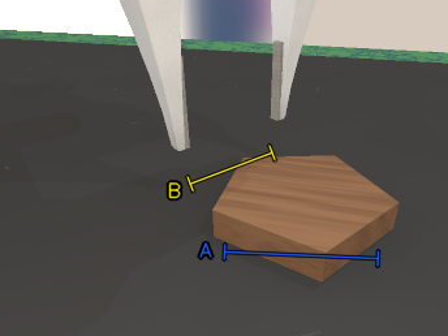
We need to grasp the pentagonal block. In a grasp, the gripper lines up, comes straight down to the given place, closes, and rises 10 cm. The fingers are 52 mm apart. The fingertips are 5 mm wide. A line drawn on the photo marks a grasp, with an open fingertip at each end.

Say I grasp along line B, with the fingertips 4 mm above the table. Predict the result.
The fingers miss it, and close on air.
